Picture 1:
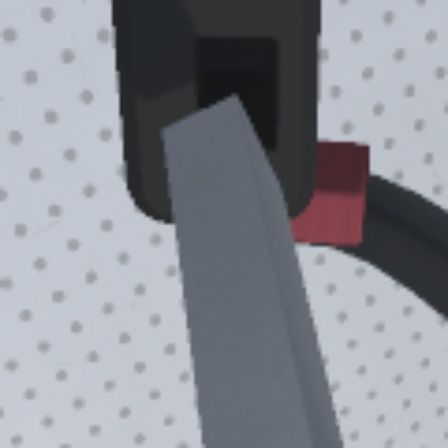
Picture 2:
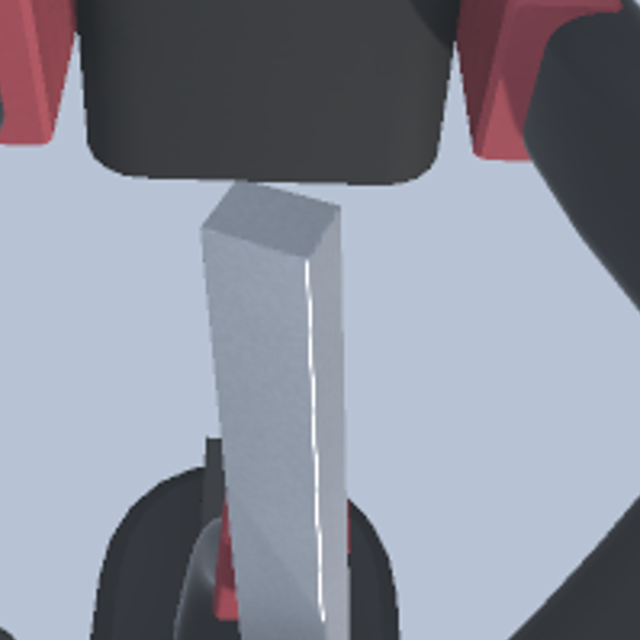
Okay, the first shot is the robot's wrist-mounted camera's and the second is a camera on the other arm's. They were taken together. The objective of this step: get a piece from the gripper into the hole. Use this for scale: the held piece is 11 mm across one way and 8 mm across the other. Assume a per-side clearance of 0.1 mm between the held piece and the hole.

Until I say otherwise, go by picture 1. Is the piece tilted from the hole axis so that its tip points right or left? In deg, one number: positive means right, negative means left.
-6

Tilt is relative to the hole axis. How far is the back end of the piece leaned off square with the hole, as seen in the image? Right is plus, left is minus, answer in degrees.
6°

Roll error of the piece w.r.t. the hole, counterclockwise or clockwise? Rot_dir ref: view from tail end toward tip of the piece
Counterclockwise

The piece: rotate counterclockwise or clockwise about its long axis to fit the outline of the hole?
Clockwise

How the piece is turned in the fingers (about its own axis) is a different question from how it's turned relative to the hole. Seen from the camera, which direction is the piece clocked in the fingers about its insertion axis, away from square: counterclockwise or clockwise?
counterclockwise

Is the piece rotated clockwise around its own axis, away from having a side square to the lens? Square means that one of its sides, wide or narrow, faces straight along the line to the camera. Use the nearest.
No

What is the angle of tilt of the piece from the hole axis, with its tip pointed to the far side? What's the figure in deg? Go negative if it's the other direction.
-4

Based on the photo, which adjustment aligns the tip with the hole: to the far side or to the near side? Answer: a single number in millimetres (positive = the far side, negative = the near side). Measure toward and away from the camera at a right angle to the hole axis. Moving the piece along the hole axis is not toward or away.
-1.6

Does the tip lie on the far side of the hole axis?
Yes
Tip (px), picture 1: (223, 161)
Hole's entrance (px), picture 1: (236, 96)
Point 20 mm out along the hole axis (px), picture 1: (237, 178)
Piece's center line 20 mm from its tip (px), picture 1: (244, 273)
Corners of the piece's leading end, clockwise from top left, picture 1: (160, 128), (236, 92), (282, 191), (211, 224)
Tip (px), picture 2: (270, 216)
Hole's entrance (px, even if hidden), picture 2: (256, 124)
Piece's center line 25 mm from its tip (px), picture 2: (281, 401)
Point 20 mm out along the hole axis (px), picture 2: (252, 280)
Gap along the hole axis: 12.5 mm
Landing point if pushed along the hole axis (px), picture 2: (275, 114)
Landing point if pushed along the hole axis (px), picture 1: (224, 111)

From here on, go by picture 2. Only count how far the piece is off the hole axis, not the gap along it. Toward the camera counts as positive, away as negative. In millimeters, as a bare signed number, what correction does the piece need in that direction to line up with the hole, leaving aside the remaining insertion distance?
1.3
